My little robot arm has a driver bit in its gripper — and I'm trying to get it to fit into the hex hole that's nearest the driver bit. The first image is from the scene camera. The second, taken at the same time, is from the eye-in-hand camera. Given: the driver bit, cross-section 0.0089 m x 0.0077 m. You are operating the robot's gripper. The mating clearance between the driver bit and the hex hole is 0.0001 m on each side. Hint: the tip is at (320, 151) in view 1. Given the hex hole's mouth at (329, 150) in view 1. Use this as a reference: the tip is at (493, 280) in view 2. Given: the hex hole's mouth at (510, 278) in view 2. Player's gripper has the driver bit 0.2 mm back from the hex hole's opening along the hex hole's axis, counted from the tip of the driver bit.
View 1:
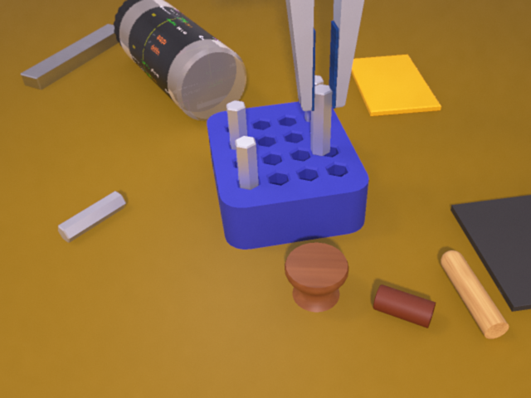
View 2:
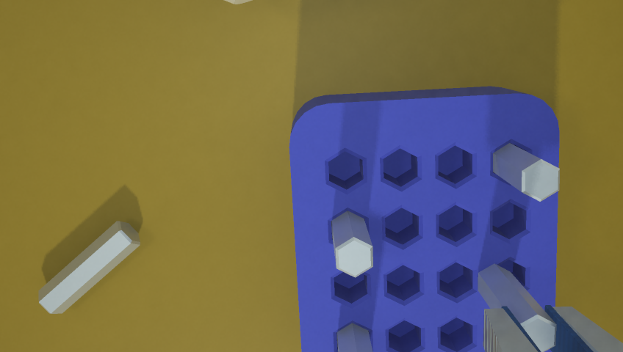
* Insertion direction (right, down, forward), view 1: [0.04, 0.76, 0.65]
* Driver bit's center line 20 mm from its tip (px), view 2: (519, 313)
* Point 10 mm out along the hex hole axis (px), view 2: (523, 294)
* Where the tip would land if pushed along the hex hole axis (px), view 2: (493, 280)
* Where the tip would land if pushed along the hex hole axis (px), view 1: (320, 151)
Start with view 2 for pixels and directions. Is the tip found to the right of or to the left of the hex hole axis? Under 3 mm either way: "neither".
Left
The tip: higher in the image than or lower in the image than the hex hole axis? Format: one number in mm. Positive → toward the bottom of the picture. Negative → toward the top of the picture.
0.3
